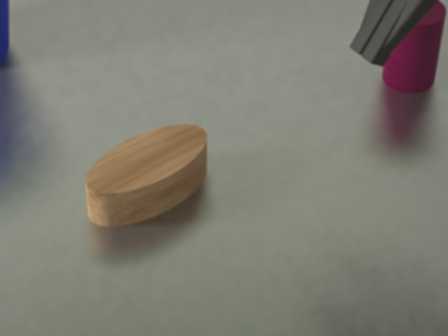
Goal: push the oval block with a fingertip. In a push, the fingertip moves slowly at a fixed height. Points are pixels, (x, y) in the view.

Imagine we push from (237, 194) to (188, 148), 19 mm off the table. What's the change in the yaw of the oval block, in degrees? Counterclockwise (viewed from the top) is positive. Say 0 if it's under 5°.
26
